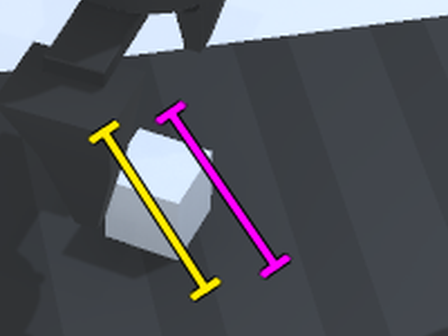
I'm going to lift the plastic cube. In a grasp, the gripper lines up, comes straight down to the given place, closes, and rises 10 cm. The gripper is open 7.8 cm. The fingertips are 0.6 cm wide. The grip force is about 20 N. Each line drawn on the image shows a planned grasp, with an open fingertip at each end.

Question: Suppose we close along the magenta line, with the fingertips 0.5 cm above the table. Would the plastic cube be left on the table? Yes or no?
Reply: Yes
